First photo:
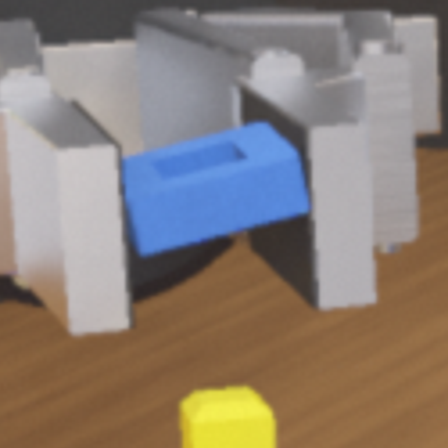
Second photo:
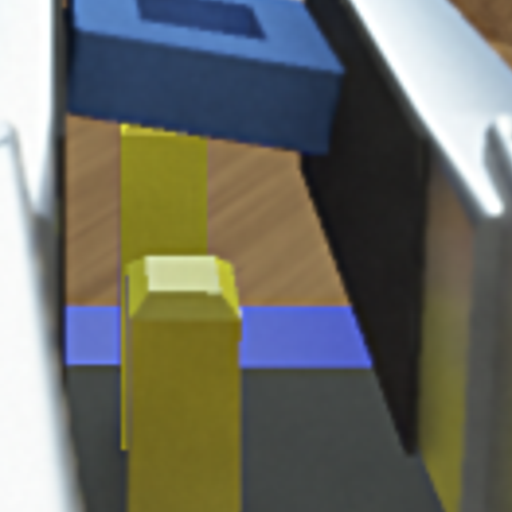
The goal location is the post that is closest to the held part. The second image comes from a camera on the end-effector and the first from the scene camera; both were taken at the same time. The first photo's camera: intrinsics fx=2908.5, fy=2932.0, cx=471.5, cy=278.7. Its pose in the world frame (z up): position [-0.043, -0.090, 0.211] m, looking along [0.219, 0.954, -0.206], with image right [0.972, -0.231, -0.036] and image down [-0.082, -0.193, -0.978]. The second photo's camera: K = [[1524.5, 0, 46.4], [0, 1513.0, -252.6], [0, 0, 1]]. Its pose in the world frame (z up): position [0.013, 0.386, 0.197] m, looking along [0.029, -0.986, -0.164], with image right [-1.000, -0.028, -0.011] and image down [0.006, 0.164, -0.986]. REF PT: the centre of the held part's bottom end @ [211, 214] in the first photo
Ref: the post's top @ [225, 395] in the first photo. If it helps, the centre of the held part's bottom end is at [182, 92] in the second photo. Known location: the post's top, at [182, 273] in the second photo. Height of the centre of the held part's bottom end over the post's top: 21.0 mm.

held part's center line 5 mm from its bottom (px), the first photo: [202, 176]
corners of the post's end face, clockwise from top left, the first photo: [195, 392], [247, 387], [255, 399], [202, 404]
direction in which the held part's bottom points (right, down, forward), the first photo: [0.19, 0.93, 0.30]
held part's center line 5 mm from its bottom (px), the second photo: [193, 36]
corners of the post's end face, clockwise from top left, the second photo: [146, 256], [214, 256], [220, 291], [148, 291]
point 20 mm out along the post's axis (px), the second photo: [183, 70]
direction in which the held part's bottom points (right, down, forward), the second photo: [-0.17, 0.98, 0.11]
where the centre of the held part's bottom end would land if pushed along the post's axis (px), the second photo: [182, 317]
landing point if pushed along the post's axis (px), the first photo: [220, 381]
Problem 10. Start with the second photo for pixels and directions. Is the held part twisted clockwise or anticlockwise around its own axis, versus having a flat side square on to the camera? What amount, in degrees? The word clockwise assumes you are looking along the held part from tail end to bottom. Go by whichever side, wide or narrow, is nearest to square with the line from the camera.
anticlockwise, 9°
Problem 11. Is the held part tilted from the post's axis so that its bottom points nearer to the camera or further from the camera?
nearer
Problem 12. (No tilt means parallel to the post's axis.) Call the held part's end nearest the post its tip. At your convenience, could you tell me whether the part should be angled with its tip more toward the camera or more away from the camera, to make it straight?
Away
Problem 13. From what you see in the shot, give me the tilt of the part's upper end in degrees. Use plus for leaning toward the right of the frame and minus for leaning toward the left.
10°
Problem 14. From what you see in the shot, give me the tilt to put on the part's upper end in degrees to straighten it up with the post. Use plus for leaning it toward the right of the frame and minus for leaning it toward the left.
-10°
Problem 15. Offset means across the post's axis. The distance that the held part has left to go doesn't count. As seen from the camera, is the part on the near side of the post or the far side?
near
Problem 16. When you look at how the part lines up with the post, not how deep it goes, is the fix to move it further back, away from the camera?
Yes
